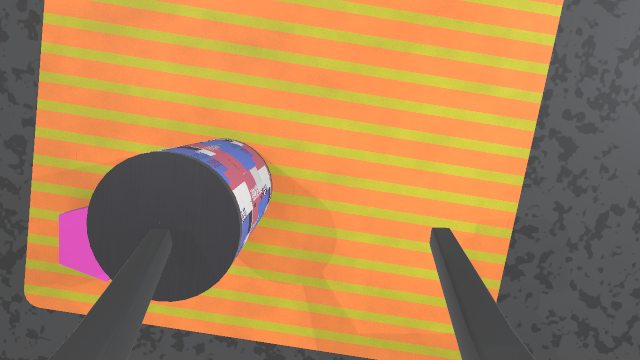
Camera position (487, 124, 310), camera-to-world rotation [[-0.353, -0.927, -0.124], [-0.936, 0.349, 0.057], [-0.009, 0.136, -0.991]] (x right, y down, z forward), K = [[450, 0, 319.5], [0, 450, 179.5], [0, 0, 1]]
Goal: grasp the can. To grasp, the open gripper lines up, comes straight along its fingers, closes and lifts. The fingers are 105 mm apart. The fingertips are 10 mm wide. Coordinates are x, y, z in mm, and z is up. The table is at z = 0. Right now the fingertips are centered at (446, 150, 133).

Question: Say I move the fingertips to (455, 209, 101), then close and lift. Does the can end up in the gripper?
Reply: Yes.

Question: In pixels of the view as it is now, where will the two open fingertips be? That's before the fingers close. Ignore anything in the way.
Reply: (73, 245) and (292, 243)

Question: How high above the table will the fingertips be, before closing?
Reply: 101 mm

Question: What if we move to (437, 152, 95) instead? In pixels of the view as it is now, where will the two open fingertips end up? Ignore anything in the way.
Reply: (200, 235) and (414, 234)

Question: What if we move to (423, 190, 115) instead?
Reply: (123, 303) and (354, 302)

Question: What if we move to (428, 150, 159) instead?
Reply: (166, 302) and (464, 301)

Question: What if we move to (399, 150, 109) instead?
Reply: (227, 315) and (451, 314)
